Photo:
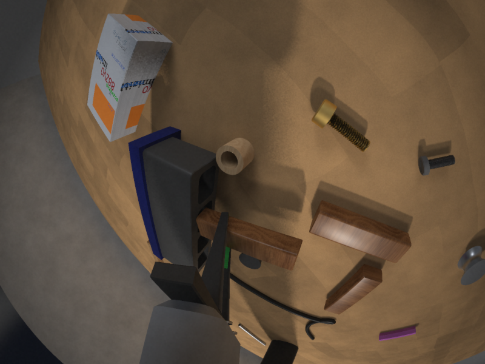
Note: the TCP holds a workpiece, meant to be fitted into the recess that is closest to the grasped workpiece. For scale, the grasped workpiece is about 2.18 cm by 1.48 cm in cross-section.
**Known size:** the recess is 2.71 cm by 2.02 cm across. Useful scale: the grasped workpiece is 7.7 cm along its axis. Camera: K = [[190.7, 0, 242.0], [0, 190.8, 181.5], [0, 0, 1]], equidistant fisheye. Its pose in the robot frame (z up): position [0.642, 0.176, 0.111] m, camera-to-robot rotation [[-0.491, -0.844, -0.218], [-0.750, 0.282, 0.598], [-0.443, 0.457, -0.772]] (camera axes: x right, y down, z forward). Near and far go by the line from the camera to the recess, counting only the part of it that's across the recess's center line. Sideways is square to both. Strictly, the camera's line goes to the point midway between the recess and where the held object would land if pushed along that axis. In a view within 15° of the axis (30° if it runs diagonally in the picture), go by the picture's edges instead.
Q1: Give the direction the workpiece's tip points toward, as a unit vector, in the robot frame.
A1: [0.55, 0.83, -0.01]
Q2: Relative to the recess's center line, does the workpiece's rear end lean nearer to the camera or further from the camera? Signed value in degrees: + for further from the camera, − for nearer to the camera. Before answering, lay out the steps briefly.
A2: If it were straight, the workpiece would be seen about 69° from end-on
It's seen about 60° from end-on
Its rear end leans 69 - 60 = 9° nearer to the camera, so its tip points further from the camera
Answer: -9
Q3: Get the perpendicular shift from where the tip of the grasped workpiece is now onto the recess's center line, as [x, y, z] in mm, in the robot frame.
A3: [-0.2, 0.2, -5.4]
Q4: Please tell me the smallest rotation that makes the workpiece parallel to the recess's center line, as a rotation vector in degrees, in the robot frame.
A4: [1, -1, -11]
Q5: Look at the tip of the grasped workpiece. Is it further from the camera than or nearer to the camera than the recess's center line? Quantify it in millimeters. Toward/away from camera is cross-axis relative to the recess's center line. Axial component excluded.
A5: Can't tell exactly from this view: somewhere between 5.0 mm nearer and 5.0 mm further. I'd look again from closer, or from another side.
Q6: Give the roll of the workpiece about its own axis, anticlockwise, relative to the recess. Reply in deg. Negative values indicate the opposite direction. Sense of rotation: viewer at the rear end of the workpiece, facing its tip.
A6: +6
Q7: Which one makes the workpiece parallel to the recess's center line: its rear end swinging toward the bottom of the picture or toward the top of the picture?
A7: down
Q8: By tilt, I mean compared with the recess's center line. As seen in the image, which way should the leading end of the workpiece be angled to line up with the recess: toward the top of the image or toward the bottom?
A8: top
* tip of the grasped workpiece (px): (203, 221)
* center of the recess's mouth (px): (204, 216)
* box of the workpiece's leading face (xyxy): [195, 207, 209, 235]
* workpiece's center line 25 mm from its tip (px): (230, 232)
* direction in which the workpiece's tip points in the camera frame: [-0.89, -0.24, 0.39]
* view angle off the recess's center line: 68 degrees
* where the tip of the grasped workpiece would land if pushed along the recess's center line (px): (201, 220)
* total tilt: 11 degrees
